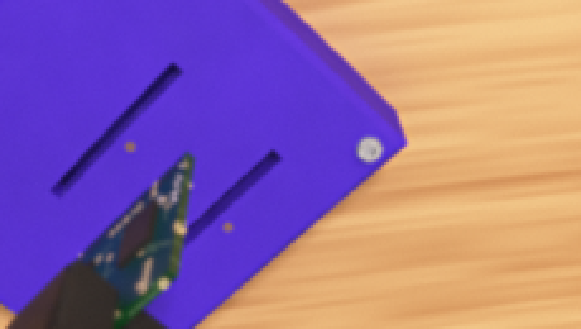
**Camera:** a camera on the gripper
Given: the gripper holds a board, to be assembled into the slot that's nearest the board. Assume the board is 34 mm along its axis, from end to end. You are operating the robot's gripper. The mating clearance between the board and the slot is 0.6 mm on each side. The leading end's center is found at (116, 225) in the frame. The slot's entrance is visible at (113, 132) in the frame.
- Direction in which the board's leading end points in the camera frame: [0.00, -0.63, 0.78]
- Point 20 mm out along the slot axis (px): (100, 181)
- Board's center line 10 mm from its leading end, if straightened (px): (108, 258)
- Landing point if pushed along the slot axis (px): (135, 137)
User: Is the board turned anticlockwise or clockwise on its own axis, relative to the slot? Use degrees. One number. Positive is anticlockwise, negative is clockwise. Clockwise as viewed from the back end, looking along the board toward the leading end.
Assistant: -1
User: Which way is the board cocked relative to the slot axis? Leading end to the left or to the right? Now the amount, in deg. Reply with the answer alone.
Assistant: 1° right
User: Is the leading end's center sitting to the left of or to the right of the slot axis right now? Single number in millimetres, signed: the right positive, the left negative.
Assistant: 4.1
